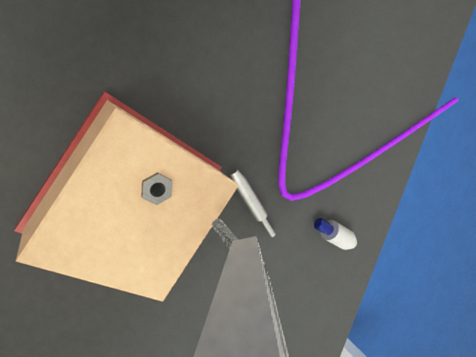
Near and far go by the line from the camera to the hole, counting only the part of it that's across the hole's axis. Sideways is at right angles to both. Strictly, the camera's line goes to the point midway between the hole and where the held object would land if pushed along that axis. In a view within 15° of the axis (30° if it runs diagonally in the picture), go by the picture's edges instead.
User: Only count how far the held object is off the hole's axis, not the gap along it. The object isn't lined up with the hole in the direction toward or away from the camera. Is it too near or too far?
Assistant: Too far
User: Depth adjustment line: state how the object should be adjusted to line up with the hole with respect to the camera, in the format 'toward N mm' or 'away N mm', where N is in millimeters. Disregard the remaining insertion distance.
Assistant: toward 26.9 mm
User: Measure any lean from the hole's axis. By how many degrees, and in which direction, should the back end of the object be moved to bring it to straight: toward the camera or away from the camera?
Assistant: 5°, toward the camera
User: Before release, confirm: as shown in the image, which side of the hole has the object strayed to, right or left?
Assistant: Right
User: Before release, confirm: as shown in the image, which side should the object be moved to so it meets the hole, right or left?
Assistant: Left
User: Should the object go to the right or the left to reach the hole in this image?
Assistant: The left
